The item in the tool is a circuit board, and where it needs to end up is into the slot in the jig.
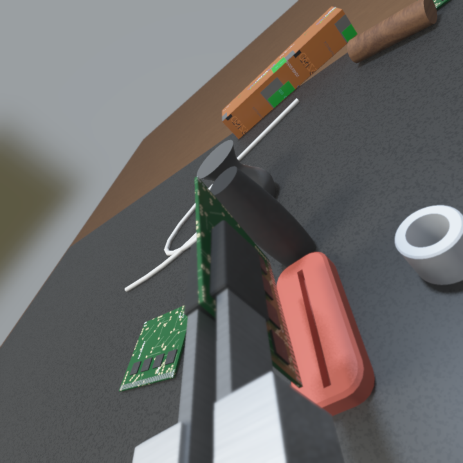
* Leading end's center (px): (281, 313)
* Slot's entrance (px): (311, 319)
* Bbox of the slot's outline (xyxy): [296, 269, 331, 388]
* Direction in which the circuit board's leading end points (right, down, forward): [0.55, 0.62, 0.56]
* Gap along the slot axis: 22.0 mm
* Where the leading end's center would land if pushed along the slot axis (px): (312, 338)
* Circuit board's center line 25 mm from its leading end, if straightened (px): (241, 281)

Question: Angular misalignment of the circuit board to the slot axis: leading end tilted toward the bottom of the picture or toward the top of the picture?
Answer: Down

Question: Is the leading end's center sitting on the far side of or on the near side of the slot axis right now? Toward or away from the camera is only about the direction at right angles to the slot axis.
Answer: Near side

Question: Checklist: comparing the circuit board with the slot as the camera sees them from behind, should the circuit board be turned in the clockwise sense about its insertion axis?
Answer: Yes

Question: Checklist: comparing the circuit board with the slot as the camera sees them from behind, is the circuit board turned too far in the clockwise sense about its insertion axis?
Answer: No

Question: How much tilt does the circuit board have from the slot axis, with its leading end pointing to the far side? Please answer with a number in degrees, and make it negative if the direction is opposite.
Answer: 9

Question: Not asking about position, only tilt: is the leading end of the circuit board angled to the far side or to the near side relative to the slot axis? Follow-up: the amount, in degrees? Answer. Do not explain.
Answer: 9° to the far side
